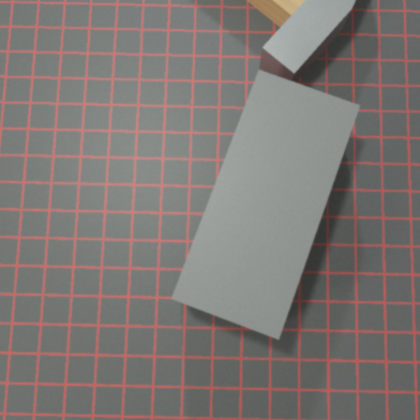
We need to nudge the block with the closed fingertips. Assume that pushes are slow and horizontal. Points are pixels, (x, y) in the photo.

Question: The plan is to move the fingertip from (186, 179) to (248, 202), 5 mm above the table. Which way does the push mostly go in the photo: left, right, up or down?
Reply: right

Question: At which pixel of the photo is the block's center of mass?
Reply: (265, 204)

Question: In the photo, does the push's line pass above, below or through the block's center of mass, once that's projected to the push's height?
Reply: Through it

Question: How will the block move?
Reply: It slides along with almost no turn.
